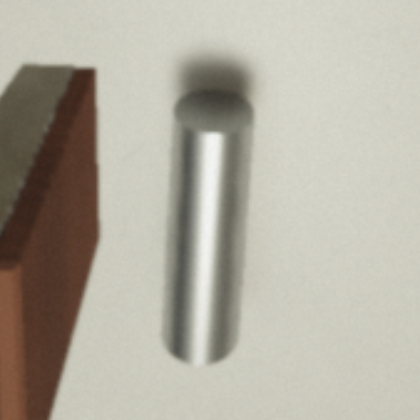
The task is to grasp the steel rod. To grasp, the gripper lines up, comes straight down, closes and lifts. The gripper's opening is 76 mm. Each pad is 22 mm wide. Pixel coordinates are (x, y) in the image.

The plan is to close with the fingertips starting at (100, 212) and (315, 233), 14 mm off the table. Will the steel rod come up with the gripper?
Yes.
